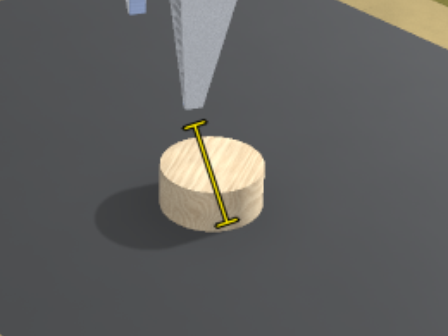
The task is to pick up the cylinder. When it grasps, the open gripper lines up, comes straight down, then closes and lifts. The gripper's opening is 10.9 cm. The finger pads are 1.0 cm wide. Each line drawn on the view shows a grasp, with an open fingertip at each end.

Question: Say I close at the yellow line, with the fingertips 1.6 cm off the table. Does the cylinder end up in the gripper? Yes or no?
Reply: Yes
